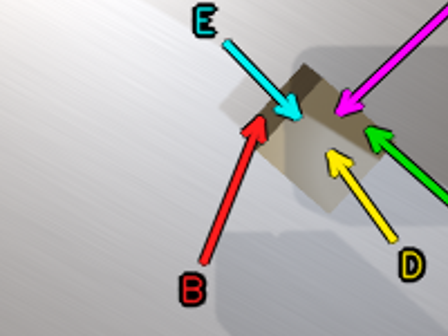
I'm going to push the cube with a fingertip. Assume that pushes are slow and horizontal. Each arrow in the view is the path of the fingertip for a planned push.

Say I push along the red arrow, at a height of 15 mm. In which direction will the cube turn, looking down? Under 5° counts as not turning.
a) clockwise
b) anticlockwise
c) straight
a
